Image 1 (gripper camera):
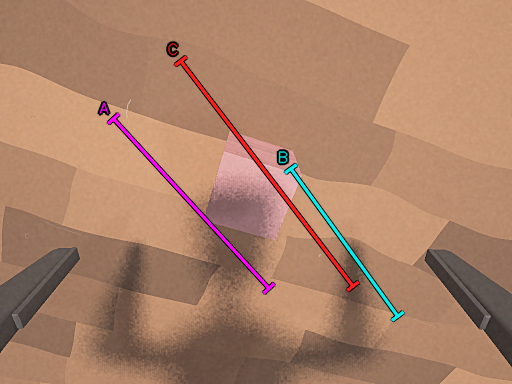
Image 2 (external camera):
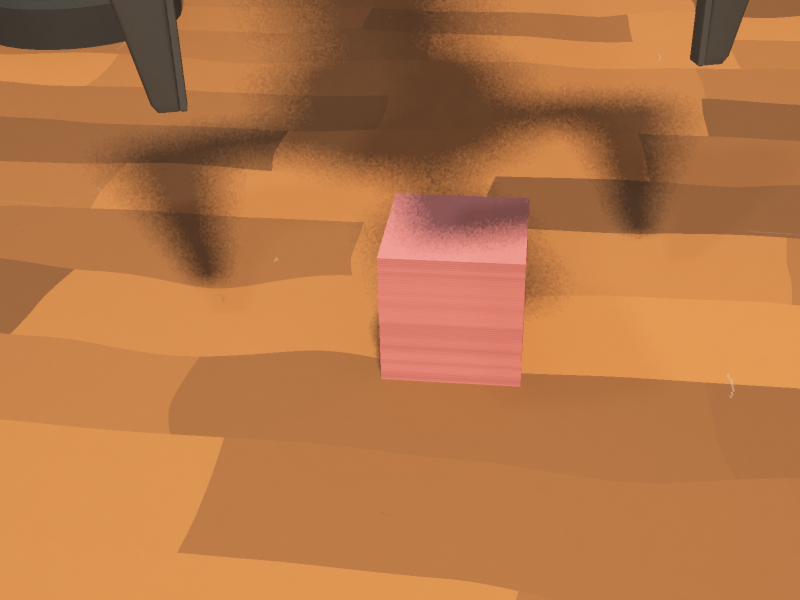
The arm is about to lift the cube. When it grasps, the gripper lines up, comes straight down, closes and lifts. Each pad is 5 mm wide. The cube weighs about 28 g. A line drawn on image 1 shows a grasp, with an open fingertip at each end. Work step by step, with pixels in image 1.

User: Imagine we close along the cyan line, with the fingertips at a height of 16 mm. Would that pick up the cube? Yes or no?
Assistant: Open fingertips: (290, 168) and (397, 316)
Way in: a finger hits the cube at (289, 182).
Answer: No
